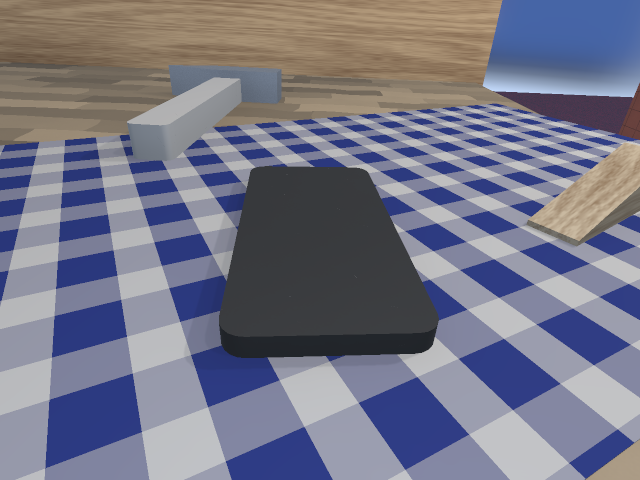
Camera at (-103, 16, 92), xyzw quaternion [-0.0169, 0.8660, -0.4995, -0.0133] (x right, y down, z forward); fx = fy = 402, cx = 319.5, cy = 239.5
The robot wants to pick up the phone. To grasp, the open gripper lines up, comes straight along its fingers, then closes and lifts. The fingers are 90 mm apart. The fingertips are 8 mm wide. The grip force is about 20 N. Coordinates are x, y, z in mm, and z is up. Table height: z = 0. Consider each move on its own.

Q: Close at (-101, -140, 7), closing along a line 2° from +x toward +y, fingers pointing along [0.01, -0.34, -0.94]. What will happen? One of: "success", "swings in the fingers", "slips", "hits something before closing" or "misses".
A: success

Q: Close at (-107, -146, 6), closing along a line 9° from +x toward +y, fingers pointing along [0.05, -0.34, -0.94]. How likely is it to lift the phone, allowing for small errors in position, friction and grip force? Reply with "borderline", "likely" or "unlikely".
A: likely
